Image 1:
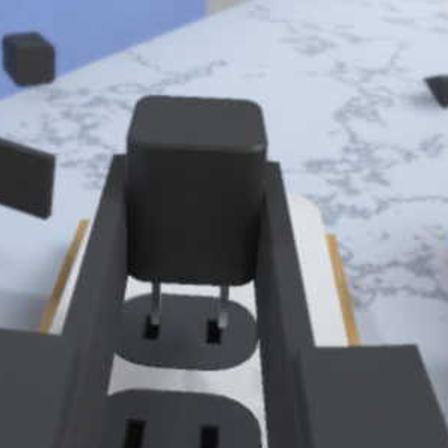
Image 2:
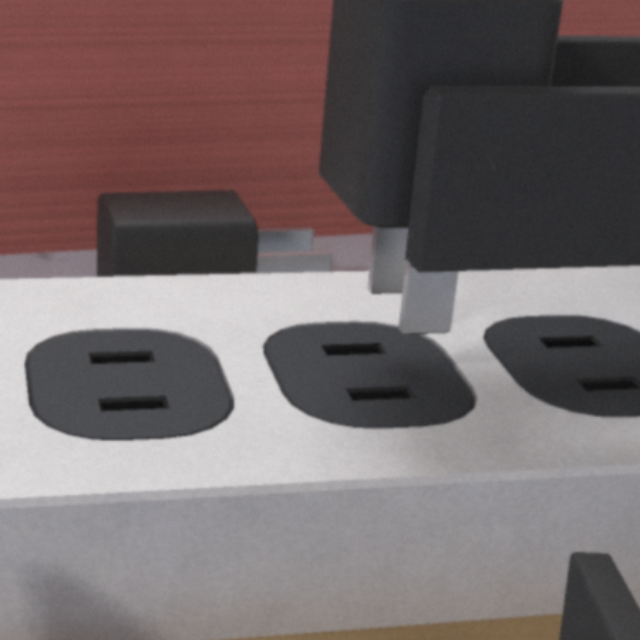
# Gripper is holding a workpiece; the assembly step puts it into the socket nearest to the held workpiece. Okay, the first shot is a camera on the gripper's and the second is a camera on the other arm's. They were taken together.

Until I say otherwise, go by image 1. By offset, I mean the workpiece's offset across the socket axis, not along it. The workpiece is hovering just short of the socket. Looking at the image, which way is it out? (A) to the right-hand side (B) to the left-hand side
A
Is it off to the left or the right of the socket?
right
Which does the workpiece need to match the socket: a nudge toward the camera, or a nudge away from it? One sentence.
It needs a nudge away from the camera.
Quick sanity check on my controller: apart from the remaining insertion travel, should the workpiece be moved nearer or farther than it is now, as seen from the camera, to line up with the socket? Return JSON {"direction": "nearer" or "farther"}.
{"direction": "farther"}
